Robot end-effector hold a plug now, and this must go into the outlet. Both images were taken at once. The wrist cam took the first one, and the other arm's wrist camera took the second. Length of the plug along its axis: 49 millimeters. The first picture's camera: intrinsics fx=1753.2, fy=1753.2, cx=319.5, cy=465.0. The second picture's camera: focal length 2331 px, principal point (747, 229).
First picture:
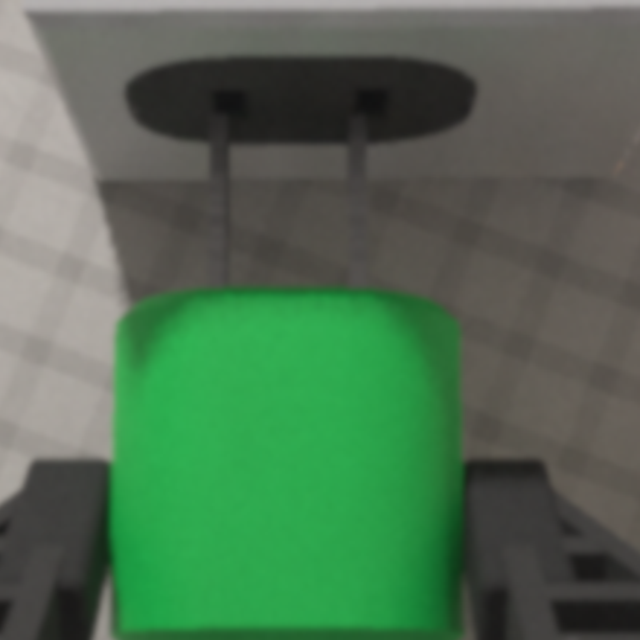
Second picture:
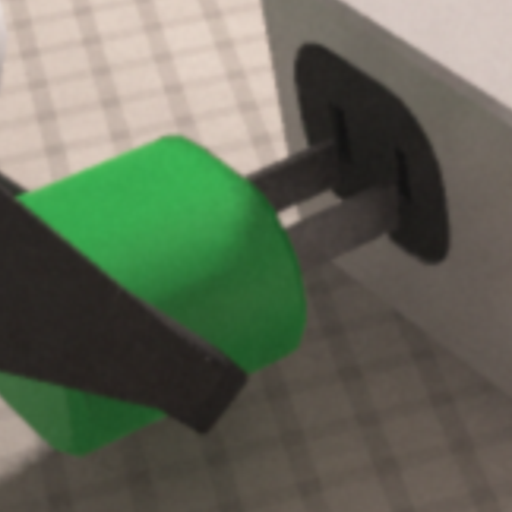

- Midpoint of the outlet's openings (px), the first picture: (301, 104)
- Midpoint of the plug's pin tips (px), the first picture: (288, 123)
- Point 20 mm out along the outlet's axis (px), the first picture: (303, 321)
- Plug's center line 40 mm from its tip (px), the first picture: (287, 552)
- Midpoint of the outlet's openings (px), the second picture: (370, 154)
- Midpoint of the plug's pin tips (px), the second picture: (367, 181)
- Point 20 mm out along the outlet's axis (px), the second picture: (231, 222)
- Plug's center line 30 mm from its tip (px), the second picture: (153, 278)
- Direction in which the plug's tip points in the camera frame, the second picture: [0.74, -0.39, 0.55]
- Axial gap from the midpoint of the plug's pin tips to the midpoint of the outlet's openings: 0 mm
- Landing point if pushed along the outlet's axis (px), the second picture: (369, 180)
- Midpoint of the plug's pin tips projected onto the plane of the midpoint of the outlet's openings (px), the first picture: (288, 120)
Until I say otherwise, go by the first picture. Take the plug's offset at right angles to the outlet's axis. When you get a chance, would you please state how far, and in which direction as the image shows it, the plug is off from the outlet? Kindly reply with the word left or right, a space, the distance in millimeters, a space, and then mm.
left 1 mm
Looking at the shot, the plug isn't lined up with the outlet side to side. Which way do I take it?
Right
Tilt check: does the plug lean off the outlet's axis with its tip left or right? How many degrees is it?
Right, 1°
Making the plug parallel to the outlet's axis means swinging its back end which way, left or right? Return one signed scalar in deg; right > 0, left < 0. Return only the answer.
1
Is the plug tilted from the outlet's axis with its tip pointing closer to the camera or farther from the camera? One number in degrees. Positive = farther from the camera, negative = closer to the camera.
2
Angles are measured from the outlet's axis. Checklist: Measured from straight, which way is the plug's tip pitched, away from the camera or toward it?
The tip is pitched 2° away from the camera.
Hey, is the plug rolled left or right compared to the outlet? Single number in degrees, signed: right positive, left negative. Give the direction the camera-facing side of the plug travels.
0
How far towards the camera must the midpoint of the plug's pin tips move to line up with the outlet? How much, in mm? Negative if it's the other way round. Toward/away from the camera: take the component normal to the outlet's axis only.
5
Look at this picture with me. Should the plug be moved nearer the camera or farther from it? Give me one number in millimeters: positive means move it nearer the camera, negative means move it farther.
+5 mm
